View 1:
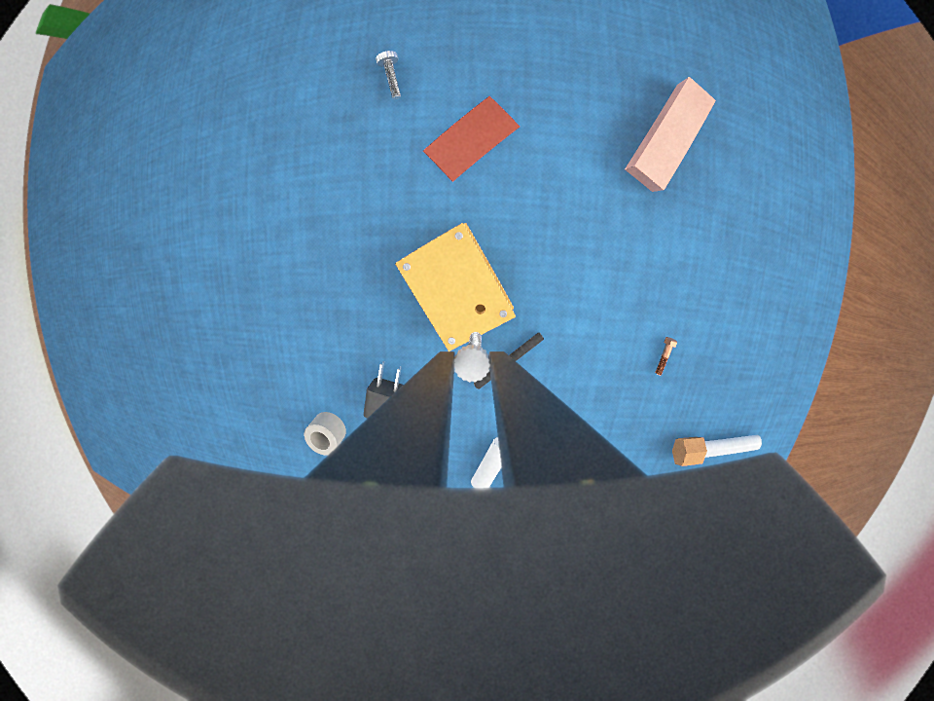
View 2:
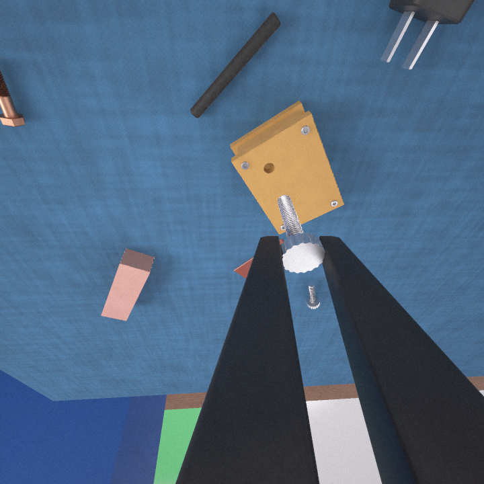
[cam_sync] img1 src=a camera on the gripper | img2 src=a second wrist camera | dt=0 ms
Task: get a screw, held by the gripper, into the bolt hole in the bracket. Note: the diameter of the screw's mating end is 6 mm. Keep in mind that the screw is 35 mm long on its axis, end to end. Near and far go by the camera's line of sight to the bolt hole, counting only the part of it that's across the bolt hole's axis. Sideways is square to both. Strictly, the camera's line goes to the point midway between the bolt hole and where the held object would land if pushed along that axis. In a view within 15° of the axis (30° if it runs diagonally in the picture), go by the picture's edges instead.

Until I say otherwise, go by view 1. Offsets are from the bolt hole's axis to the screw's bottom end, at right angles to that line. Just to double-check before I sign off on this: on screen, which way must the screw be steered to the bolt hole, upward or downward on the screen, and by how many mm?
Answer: Upward, 4.2 mm
